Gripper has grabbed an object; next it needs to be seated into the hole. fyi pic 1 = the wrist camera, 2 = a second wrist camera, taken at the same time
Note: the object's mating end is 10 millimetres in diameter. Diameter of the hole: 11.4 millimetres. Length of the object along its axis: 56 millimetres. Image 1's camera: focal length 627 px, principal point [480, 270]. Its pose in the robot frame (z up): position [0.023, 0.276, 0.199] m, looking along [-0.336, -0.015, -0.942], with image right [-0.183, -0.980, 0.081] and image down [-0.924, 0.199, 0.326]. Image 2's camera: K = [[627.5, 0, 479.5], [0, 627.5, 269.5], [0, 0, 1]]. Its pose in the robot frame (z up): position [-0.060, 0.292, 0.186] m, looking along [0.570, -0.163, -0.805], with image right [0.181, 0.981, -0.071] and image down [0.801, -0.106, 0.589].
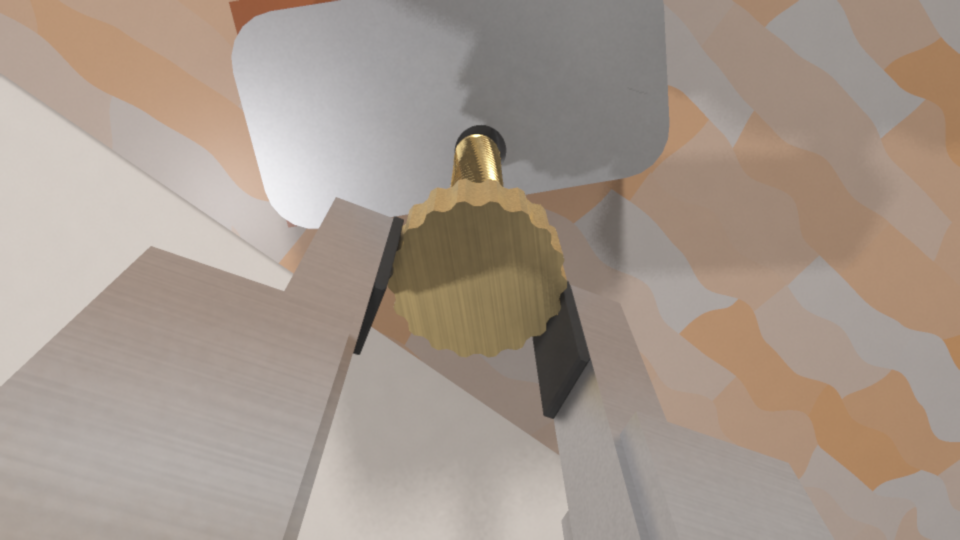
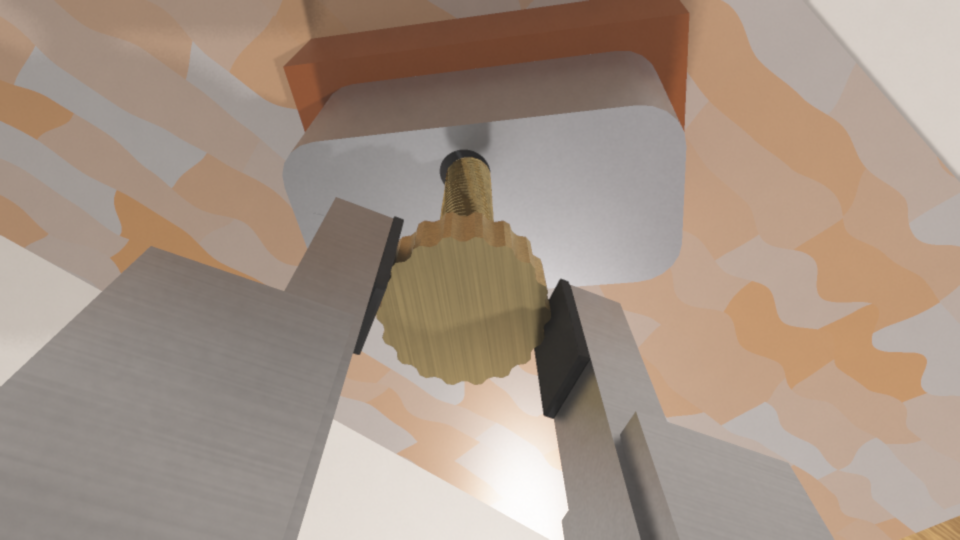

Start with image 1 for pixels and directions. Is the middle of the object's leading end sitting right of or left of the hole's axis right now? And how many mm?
left, 1.0 mm
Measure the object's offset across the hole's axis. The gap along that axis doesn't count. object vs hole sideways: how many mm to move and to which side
1.0 mm, right
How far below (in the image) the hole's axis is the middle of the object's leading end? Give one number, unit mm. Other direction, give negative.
0.6
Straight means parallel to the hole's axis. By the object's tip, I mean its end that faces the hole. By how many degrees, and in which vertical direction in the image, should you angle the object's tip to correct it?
9° down
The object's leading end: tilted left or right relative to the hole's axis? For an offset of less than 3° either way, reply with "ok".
right
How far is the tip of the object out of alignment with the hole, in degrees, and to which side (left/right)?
4 degrees, right
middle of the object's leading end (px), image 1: [477, 156]
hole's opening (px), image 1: [480, 151]
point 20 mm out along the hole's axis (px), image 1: [489, 167]
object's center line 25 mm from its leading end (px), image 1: [477, 199]
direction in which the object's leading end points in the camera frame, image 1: [-0.01, -0.46, 0.89]
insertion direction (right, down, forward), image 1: [-0.08, -0.33, 0.94]
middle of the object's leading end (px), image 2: [468, 178]
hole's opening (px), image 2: [464, 172]
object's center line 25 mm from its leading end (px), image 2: [466, 224]
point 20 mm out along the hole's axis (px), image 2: [455, 220]
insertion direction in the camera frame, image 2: [0.07, -0.59, 0.81]
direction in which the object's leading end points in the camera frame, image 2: [-0.01, -0.46, 0.89]
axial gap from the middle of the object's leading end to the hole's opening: 3.5 mm
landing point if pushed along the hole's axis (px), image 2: [469, 170]
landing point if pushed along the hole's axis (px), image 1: [475, 153]
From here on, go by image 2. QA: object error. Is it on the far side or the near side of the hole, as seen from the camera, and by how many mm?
Near side, 0.7 mm
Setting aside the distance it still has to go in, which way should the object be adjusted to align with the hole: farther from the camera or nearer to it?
Farther
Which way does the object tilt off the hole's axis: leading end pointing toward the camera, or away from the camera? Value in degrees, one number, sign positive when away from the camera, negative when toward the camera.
9
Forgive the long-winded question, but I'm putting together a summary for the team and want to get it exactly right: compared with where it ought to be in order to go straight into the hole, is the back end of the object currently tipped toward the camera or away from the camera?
Toward
